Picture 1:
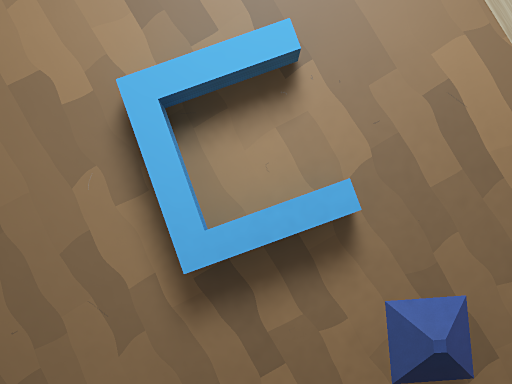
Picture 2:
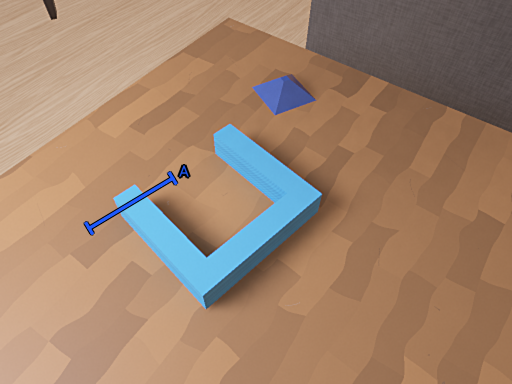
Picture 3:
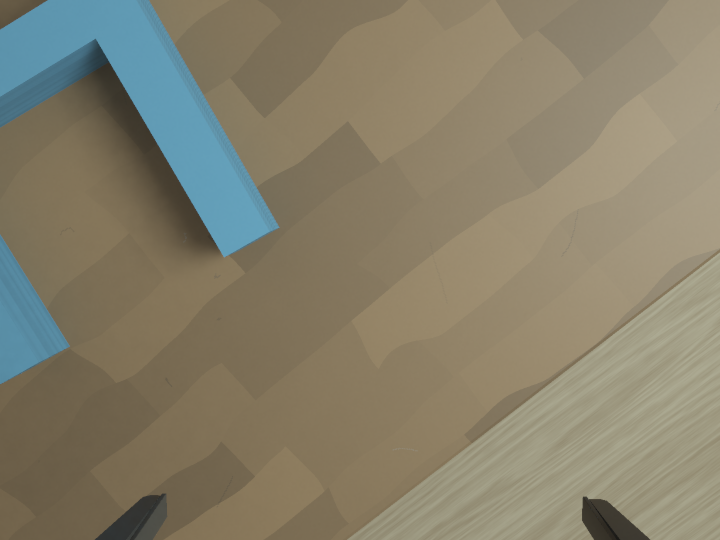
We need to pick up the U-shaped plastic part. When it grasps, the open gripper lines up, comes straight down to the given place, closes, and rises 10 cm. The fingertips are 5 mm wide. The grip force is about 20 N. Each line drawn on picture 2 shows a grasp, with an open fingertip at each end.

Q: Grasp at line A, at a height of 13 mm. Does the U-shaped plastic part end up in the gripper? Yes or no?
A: Yes
